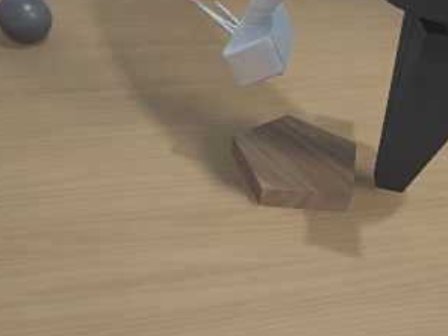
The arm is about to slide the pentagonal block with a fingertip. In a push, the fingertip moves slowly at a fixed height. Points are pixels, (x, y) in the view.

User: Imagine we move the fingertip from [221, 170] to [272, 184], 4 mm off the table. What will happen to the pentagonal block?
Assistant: It slides, and turns counterclockwise by about 25° (seen from above).
